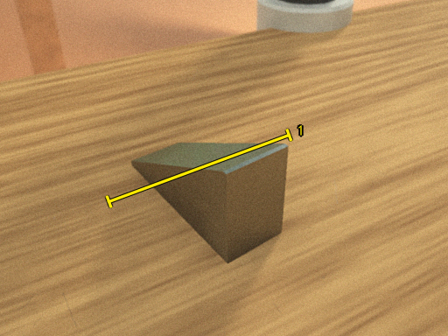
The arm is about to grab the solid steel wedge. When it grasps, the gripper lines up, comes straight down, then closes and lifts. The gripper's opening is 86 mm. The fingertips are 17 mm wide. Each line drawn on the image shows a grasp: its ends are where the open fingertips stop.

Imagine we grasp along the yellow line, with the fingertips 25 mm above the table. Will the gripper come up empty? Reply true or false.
false
